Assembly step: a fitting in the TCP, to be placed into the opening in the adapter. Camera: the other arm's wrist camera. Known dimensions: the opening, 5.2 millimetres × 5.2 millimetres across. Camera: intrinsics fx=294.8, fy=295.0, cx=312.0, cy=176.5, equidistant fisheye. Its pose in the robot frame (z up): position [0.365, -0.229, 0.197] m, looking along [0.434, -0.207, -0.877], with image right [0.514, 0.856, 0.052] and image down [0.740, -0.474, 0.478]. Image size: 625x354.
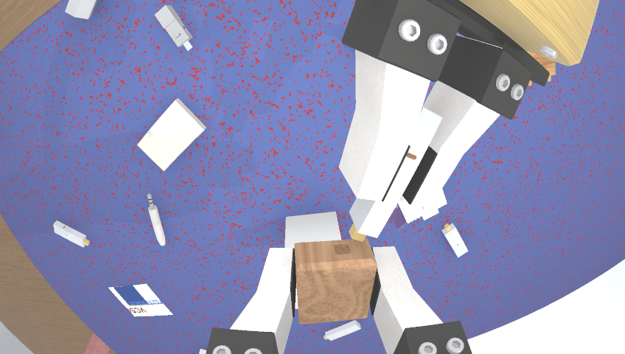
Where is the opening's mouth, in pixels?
[342, 248]
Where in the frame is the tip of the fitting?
[355, 236]
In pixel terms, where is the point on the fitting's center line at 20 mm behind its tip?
[383, 186]
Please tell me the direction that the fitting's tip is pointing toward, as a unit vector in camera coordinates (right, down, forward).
[-0.38, 0.86, 0.34]
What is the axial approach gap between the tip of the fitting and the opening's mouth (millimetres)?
2
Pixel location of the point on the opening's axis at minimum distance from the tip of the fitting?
[342, 243]
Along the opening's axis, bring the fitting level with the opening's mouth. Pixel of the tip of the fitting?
[355, 241]
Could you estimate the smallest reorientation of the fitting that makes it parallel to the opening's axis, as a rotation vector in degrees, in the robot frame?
[1, 3, 23]
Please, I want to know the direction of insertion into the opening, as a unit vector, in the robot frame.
[0.86, -0.51, 0.03]
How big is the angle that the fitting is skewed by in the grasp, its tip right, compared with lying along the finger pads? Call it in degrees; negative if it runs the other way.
-7
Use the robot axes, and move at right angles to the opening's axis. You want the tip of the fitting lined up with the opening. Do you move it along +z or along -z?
+z
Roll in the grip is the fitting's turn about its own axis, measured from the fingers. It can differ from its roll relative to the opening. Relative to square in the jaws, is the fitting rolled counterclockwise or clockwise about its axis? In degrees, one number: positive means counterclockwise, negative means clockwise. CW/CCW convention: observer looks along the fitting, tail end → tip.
-9
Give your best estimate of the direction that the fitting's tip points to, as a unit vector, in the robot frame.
[0.59, -0.81, 0.09]
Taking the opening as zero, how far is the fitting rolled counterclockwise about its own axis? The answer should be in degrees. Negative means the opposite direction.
1
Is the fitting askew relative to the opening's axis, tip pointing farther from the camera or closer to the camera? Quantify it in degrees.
9 degrees closer
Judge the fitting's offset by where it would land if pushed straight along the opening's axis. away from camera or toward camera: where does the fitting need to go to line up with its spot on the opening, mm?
toward camera, 4 mm
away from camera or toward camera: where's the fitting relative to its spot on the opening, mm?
away from camera, 4 mm
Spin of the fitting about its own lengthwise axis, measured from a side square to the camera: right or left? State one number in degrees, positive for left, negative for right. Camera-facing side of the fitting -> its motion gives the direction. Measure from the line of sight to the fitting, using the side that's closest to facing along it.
-29
